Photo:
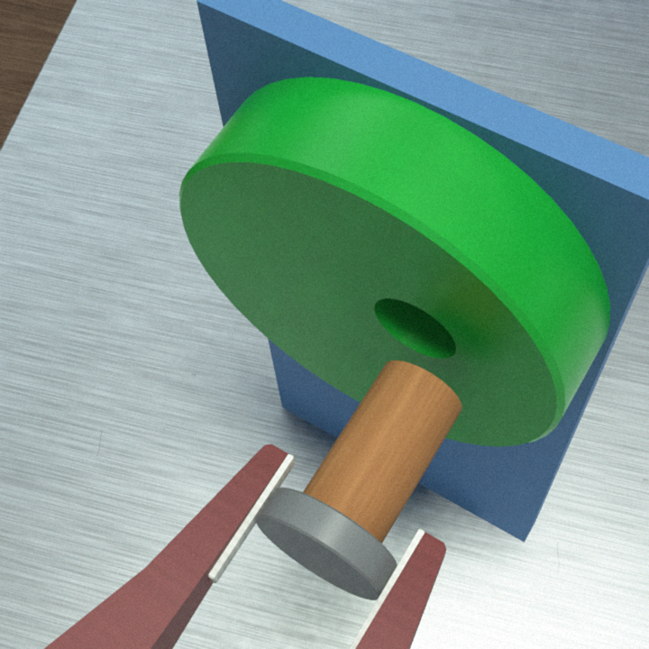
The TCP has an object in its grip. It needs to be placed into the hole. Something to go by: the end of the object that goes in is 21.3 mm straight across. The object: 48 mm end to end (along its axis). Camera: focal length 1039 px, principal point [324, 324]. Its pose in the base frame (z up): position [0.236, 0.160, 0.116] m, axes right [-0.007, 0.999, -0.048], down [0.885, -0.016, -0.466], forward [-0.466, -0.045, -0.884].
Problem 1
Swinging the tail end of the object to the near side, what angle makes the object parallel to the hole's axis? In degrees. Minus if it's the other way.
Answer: 0.0

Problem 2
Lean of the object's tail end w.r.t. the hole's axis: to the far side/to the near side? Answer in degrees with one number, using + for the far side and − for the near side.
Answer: 0.0

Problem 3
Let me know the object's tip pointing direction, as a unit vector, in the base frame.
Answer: [-0.85, 0.52, 0.00]

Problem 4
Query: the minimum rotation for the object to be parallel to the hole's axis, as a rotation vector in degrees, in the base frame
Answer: [0, 0, 0]

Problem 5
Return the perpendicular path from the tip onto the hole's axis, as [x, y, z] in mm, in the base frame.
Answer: [-3.9, -6.4, 8.8]

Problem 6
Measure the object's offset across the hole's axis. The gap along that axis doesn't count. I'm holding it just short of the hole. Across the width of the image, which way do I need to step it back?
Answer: To the left.

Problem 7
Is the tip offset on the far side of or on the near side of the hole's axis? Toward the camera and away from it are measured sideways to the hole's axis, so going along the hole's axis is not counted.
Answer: Far side
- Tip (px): [422, 388]
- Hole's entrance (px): [414, 329]
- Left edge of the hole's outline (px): [375, 304]
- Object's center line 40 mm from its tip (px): [336, 527]
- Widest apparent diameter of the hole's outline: 93 px
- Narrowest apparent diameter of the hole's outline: 39 px
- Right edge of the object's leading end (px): [460, 412]
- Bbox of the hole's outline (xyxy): [374, 298, 456, 358]
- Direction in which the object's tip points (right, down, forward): [0.52, -0.76, 0.37]
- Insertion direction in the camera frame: [0.52, -0.76, 0.37]
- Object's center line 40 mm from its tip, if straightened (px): [336, 527]
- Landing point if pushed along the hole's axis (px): [440, 359]
